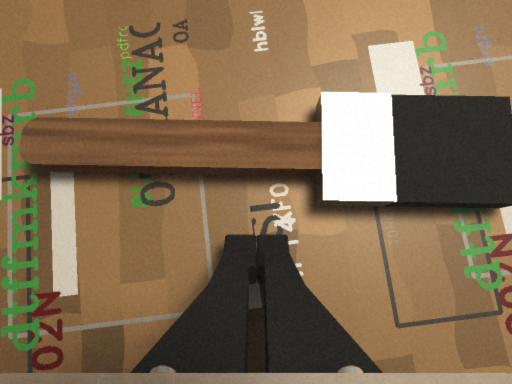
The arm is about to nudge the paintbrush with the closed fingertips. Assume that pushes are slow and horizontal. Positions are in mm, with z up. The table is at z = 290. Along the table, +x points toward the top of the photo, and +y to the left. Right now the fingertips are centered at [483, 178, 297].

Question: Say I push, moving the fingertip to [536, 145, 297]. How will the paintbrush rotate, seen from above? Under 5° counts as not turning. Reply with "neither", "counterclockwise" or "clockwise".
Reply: neither
